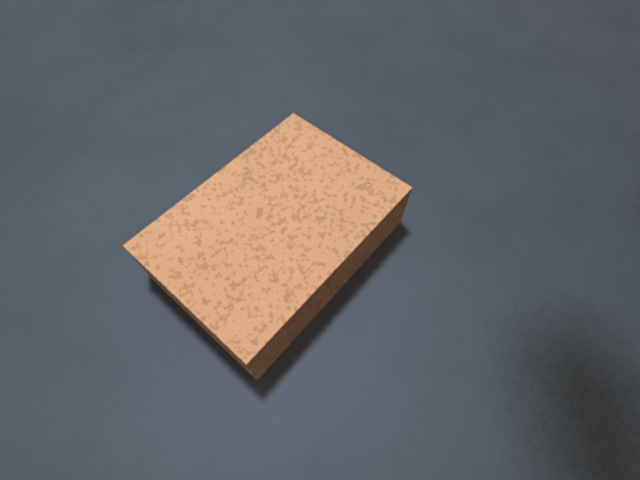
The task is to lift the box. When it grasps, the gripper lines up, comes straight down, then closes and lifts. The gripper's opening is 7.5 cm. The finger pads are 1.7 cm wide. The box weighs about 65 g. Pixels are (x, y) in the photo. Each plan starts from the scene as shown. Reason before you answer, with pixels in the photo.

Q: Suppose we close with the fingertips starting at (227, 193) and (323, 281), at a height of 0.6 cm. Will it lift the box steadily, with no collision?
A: Way in: a finger hits the box at (311, 271).
Answer: No.

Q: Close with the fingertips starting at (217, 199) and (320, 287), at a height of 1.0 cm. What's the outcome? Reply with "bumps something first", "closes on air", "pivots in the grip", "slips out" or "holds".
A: Way in: a finger hits the box at (308, 282).
Answer: bumps something first
